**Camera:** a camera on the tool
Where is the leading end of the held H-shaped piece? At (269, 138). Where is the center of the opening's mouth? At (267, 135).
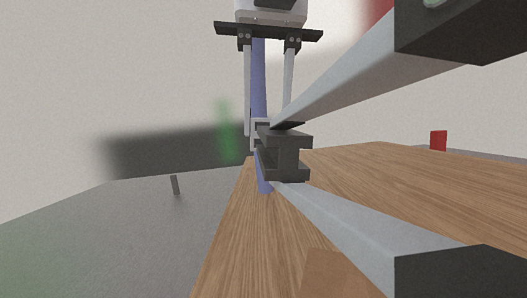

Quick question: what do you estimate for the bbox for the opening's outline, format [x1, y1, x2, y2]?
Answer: [254, 122, 280, 148]
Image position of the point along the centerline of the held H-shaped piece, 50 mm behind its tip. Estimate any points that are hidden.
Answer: (277, 147)
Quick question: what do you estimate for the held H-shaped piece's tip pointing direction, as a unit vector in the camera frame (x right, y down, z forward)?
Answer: [-0.10, -0.20, 0.98]
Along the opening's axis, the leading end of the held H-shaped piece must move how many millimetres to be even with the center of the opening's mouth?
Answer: Unclear from nearly end-on: probably 11 to 33 mm. A side view would settle it.
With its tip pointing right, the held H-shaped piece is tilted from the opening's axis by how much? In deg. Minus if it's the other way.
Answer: 0
